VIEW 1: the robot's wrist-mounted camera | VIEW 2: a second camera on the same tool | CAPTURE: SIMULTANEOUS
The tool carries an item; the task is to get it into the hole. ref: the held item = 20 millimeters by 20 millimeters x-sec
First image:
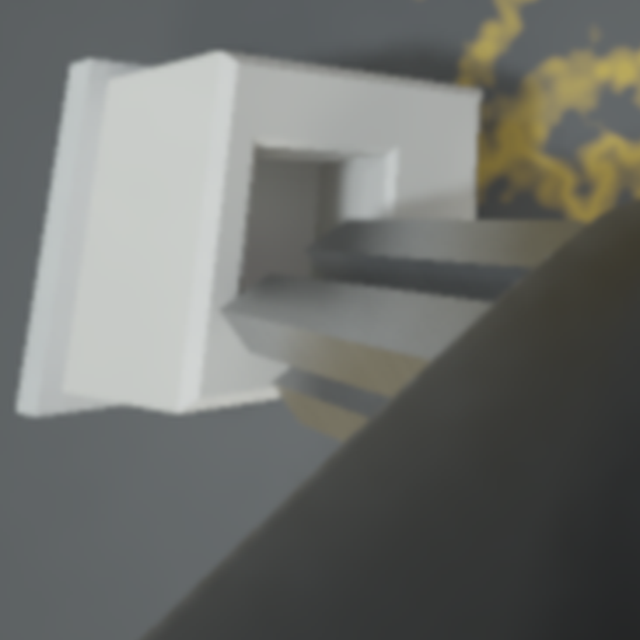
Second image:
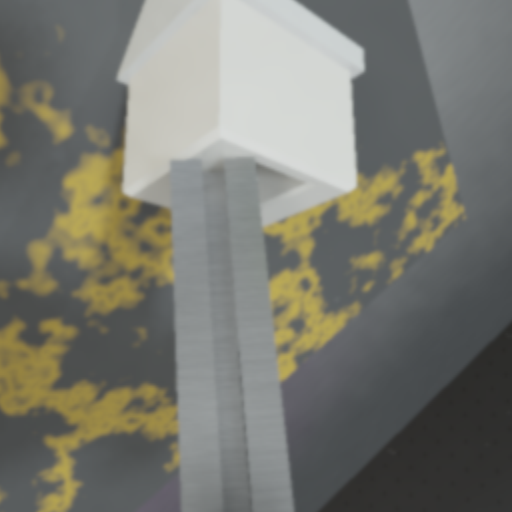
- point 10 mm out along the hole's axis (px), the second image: (254, 222)
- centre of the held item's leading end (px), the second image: (213, 182)
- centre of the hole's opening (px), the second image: (254, 188)
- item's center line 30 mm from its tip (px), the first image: (421, 336)
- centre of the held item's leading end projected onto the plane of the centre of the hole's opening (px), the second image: (213, 173)
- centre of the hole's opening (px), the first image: (323, 219)
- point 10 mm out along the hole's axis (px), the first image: (363, 217)
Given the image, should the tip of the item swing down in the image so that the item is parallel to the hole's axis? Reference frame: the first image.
yes
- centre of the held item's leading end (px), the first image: (325, 317)
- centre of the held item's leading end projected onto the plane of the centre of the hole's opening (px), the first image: (315, 316)
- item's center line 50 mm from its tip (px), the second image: (226, 378)
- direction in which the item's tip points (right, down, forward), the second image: [-0.09, -0.92, 0.39]
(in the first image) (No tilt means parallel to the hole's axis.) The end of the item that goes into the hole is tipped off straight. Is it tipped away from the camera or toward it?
away
